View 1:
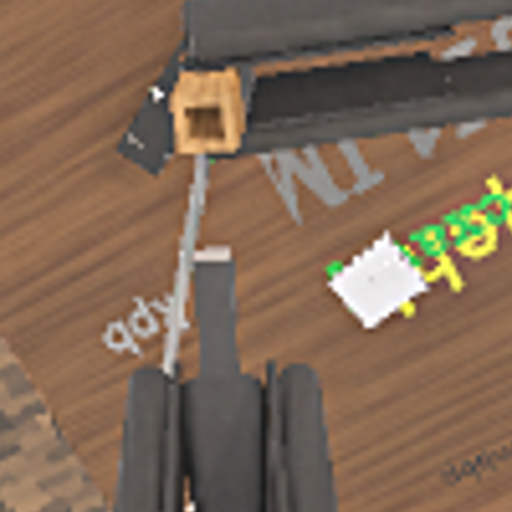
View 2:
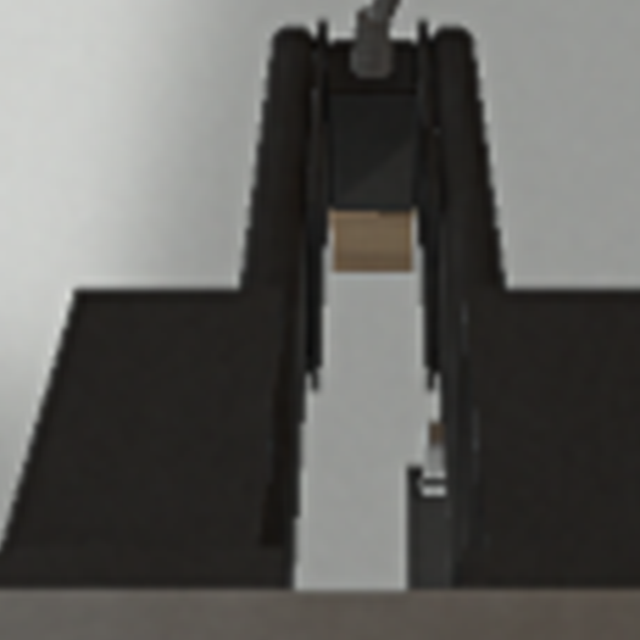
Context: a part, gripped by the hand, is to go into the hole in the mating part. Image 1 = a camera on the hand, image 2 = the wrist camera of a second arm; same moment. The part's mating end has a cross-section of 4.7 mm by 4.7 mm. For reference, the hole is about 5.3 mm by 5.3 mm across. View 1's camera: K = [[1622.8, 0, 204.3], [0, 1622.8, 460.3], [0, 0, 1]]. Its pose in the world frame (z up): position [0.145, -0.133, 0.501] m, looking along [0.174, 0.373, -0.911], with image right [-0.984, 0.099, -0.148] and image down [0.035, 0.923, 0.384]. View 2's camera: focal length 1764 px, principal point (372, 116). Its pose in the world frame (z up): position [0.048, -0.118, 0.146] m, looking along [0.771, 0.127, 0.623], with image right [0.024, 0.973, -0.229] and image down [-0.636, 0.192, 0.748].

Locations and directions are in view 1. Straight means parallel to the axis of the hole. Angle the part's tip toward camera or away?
toward
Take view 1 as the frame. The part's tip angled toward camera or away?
away
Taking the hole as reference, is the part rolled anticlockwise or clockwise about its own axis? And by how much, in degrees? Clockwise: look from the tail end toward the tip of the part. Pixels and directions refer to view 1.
Can't tell exactly from this view: probably between 26.0° clockwise and 10.0° anticlockwise. I'd look again from closer, or from another side.
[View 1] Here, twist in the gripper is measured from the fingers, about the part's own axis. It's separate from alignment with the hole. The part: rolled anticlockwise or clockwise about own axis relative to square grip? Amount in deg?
Hard to tell from this view: probably between 25.0° clockwise and 12.0° anticlockwise. A closer look or another angle would help.
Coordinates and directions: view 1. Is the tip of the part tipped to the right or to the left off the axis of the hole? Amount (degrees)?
7.5° left
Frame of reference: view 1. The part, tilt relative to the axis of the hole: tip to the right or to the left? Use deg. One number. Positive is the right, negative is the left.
-7.5
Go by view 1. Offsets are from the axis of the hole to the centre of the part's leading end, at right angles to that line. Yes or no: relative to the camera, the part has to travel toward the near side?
Yes
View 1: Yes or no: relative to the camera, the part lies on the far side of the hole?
Yes
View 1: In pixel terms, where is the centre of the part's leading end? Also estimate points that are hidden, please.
(213, 261)
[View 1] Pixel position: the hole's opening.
(204, 123)
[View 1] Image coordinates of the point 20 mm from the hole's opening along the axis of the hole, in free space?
(185, 187)
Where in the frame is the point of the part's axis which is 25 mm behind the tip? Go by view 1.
(219, 352)
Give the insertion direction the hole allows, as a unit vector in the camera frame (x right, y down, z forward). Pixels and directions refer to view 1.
[0.13, -0.59, 0.80]
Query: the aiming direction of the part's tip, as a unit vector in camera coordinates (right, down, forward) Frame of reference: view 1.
[-0.02, -0.54, 0.84]
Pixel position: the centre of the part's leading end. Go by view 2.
(444, 431)
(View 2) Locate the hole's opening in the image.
(373, 243)
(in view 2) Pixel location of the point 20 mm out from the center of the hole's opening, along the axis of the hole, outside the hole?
(373, 371)
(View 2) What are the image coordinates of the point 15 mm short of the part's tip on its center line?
(436, 529)
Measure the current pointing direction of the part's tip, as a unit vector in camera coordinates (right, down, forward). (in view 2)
[0.05, -0.86, -0.51]
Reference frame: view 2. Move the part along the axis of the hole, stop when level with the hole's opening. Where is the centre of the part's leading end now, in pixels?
(450, 268)
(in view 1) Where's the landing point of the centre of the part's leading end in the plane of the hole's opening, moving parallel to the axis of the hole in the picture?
(235, 174)
